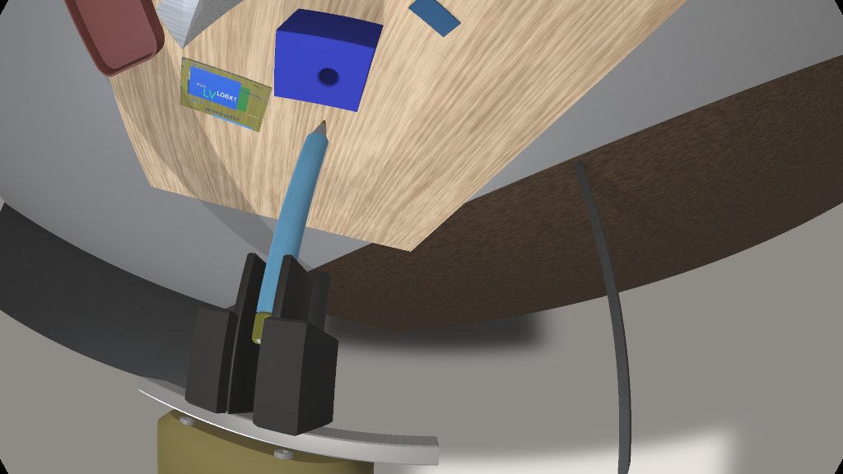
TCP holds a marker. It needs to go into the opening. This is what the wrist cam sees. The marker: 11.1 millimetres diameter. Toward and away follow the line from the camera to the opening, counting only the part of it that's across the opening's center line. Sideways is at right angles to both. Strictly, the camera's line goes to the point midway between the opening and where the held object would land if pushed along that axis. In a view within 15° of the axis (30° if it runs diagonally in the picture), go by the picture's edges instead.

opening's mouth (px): (328, 77)
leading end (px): (324, 120)
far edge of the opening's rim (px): (324, 85)
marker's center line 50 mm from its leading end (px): (297, 203)
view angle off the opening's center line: 35 degrees
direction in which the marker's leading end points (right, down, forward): [0.03, -0.88, 0.47]
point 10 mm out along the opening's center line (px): (323, 86)
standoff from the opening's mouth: 38 mm
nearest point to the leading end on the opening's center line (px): (309, 118)
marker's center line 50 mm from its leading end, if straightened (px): (297, 203)
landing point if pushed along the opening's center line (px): (340, 80)
